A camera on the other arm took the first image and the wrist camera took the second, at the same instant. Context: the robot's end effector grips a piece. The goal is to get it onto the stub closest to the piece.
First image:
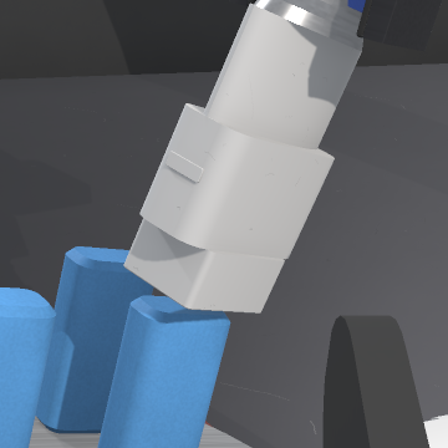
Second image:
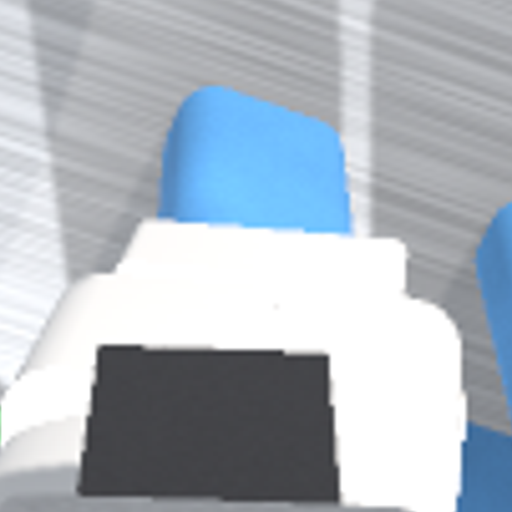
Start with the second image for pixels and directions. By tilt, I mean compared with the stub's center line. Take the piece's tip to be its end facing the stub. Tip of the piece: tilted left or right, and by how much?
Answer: Right by 6°
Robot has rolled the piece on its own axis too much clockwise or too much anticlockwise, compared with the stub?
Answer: anticlockwise
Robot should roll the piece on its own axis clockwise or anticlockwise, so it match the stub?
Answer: clockwise
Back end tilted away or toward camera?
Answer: toward
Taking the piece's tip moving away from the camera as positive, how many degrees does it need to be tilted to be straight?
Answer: -8°
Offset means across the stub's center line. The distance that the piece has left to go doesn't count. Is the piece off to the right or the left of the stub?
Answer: It's off to the right.
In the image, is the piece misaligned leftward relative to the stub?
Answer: No
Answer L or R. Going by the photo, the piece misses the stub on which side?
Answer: R
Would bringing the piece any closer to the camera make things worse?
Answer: Yes
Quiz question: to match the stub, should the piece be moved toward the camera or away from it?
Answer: Away from it
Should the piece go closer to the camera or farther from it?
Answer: Farther
